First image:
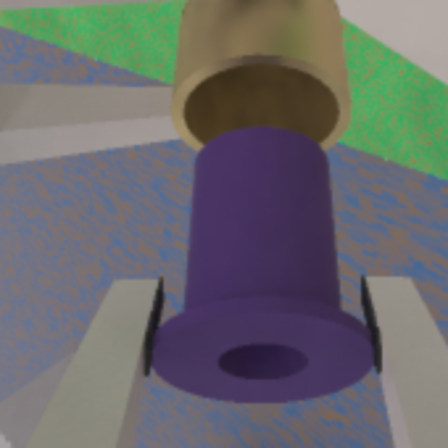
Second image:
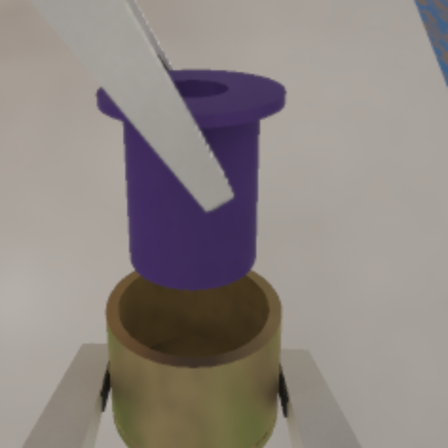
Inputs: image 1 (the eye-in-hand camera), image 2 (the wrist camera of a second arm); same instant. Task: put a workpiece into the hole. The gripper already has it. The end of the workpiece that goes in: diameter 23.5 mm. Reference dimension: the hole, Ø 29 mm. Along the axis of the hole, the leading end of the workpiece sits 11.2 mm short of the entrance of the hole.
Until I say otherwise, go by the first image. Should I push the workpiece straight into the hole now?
Yes. It's lined up and straight, so guide it straight in.
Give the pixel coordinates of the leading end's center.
(261, 167)
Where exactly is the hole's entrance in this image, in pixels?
(261, 115)
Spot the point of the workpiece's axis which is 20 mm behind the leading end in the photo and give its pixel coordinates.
(262, 281)
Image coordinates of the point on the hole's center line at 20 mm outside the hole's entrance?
(262, 214)
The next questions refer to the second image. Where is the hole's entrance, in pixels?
(193, 303)
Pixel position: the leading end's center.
(192, 252)
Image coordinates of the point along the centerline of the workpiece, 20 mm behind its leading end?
(191, 152)
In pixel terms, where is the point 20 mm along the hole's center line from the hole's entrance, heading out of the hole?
(192, 209)
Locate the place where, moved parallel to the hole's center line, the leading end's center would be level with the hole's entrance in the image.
(193, 303)
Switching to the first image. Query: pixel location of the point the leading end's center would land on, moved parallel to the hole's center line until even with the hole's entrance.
(261, 115)
